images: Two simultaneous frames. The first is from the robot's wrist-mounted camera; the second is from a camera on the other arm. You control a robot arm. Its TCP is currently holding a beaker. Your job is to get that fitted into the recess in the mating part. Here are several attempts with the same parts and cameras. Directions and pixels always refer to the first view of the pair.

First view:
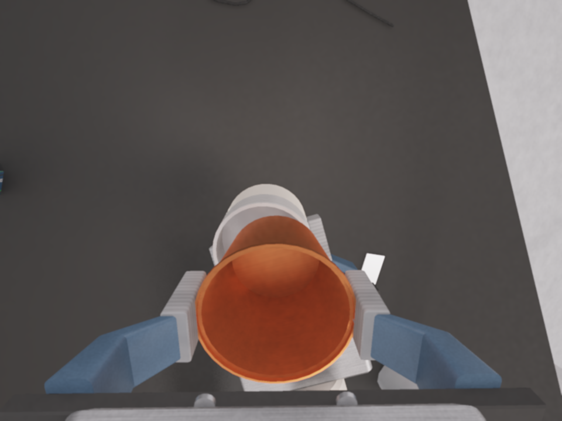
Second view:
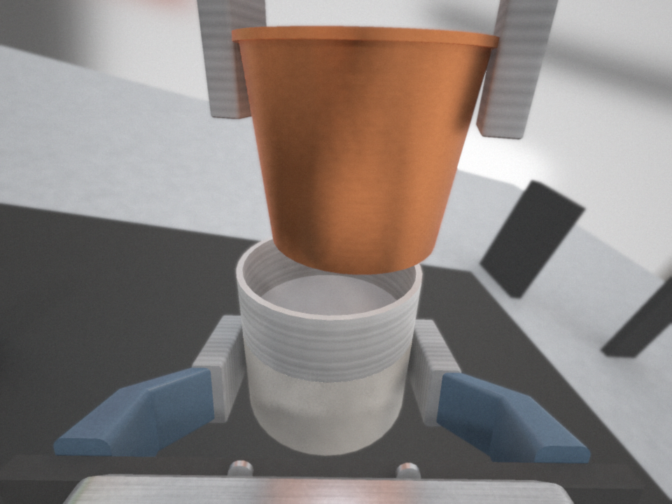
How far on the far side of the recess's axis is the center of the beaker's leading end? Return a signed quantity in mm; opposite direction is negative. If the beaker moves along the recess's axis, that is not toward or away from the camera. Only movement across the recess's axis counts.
-1.6

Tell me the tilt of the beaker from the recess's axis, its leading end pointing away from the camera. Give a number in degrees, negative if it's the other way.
-1
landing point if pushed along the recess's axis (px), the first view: [275, 250]

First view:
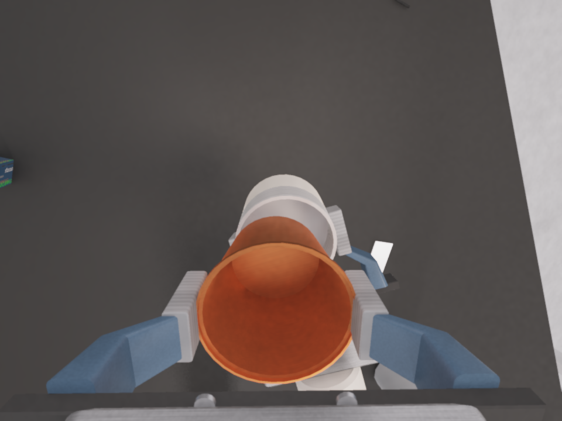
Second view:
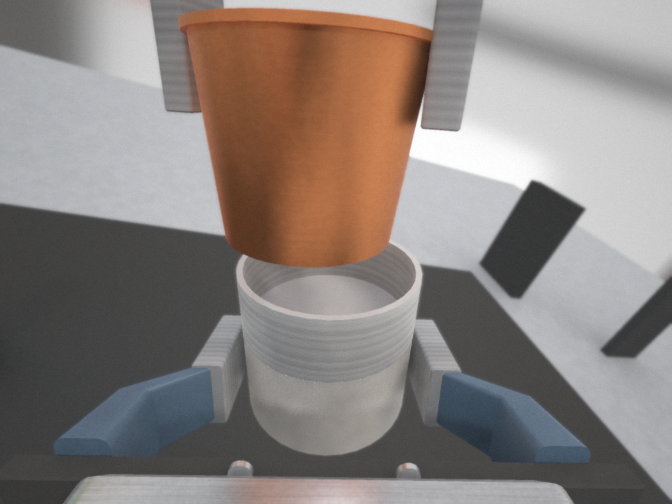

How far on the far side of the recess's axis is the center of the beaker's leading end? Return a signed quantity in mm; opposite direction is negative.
2.8

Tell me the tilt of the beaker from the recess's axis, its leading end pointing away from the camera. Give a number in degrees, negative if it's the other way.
3
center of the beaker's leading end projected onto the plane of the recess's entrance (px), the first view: [275, 249]

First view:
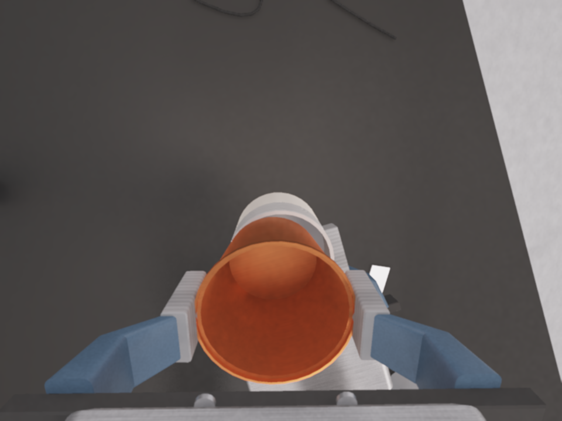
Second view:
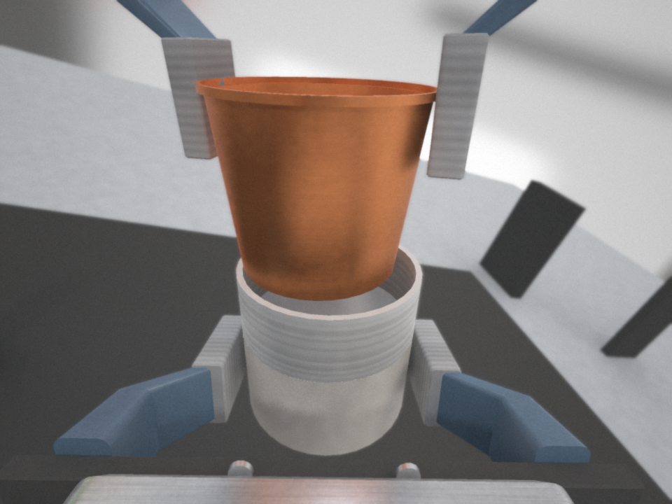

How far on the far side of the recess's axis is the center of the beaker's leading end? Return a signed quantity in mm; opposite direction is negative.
-2.4

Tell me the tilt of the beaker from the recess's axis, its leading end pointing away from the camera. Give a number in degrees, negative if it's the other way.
-2
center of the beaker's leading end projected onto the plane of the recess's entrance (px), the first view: [273, 259]

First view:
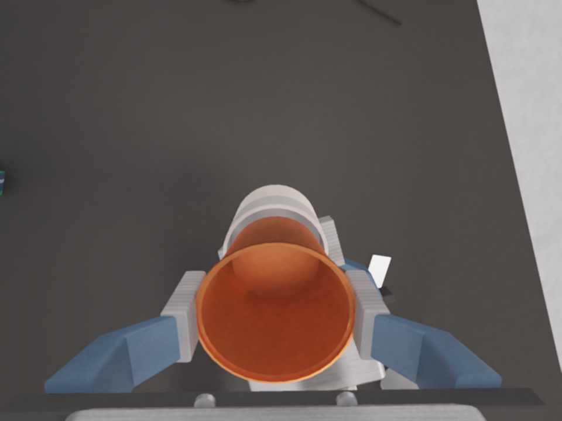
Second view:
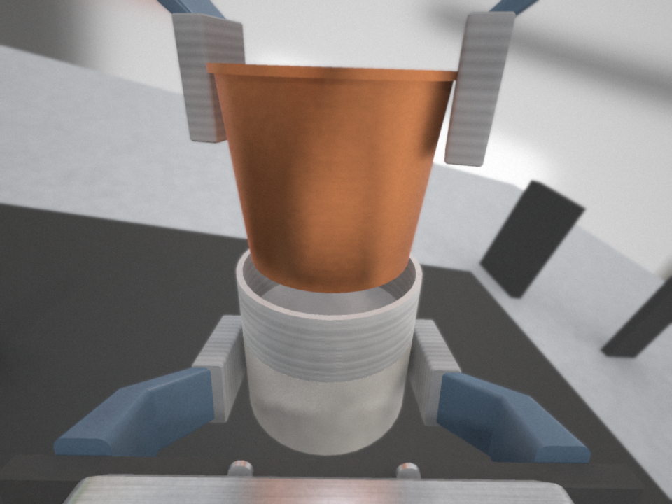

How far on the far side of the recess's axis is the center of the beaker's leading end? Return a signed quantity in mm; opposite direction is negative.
0.0

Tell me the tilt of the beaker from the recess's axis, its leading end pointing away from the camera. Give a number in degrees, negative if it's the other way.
0
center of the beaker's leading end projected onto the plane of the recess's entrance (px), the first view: [275, 255]

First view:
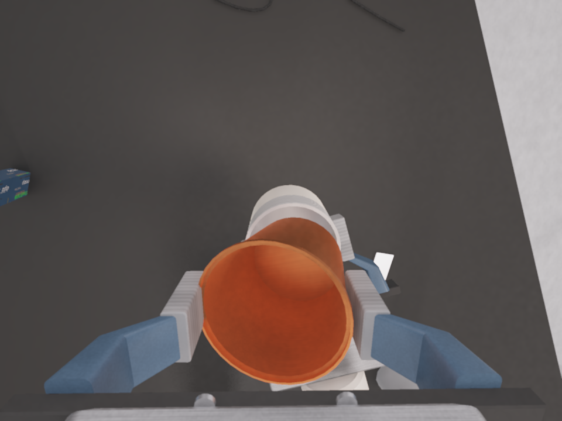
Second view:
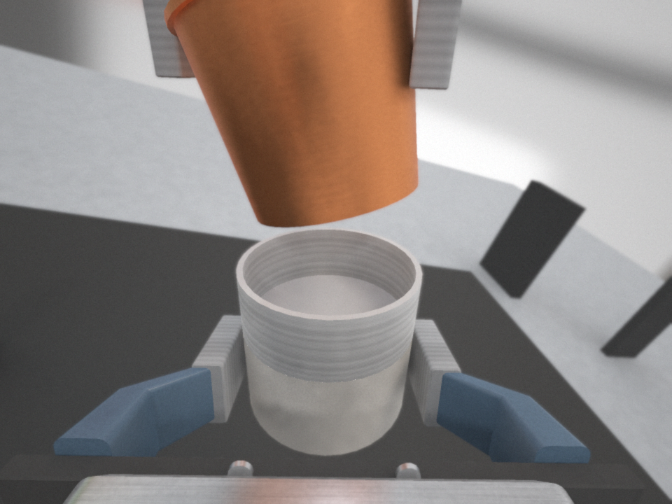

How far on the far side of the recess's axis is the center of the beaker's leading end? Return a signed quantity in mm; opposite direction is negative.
-2.9

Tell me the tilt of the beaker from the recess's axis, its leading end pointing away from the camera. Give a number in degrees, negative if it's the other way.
3
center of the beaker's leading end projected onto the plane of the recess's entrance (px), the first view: [293, 245]

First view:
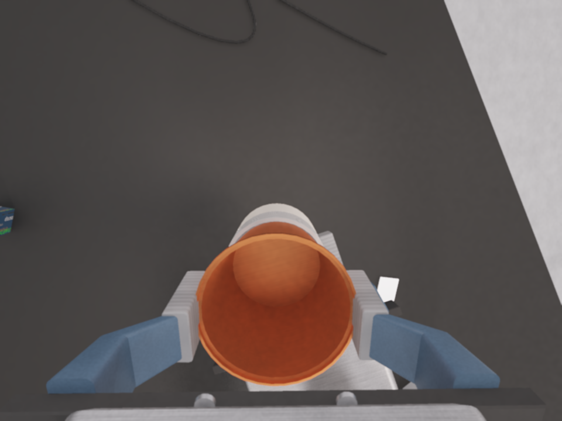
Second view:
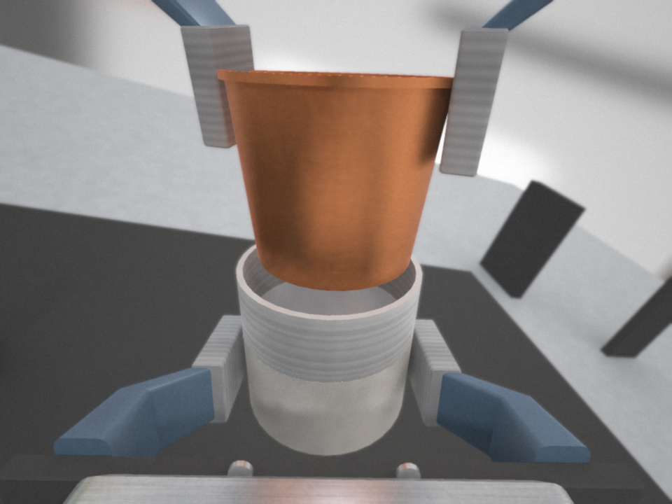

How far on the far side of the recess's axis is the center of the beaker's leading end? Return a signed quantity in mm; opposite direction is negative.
-3.7

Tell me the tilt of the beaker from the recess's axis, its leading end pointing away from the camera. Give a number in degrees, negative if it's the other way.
0
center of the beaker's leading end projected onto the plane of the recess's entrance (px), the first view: [276, 263]
